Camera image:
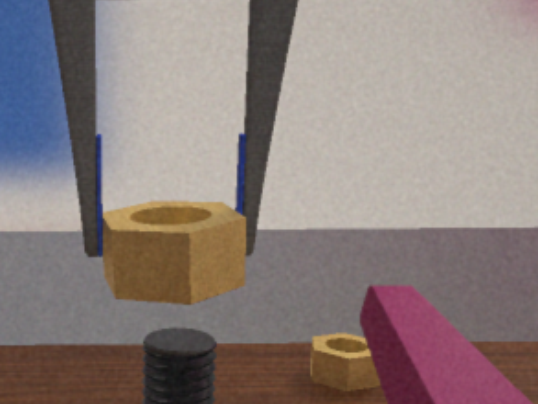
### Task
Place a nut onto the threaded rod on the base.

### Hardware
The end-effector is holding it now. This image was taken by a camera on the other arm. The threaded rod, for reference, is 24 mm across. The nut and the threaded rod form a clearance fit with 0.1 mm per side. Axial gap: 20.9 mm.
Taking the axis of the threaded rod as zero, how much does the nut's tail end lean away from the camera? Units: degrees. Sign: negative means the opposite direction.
-3
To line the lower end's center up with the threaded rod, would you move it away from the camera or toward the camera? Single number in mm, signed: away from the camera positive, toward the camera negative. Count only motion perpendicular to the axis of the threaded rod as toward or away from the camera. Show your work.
Lower end at x=172, y=281, threaded rod at x=179, y=339
Gap along the axis ≈ 20.9 mm
Pushed straight on, it lands at x=171, y=346
Its miss has a component of 7.2 px toward the camera
Scale that way ≈ 1.11 px/mm
Offset = 7.2 / 1.11 = 6.5 mm
So: +6.5
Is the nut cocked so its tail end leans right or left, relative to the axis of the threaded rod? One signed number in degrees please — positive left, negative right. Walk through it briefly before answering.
Lower end at x=172, y=281
20 mm back along its center line: x=170, y=216
If it were straight, that would be at x=173, y=215
The difference has a component of 2.9 px left
At about 3.41 px/mm, that's 2.9 / 3.41 = 0.9 mm
Its tail end leans asin(0.9 / 20) = 3° that way, so its lower end points right
So: +3
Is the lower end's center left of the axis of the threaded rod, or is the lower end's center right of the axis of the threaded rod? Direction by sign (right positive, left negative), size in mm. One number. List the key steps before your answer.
Lower end at x=172, y=281, threaded rod at x=179, y=339
Gap along the axis ≈ 20.9 mm
Pushed straight on, it lands at x=171, y=346
Its miss has a component of 8.4 px left
Scale that way ≈ 3.18 px/mm
Offset = 8.4 / 3.18 = 2.6 mm
So: -2.6
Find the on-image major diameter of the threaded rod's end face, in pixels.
68 px
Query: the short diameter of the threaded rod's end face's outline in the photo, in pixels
23 px
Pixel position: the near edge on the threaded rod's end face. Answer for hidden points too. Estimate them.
x=179, y=351
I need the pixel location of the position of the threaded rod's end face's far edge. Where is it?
x=179, y=327
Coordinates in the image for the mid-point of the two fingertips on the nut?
x=168, y=254
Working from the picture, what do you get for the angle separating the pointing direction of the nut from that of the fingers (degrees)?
4°
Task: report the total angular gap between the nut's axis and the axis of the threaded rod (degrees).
4°
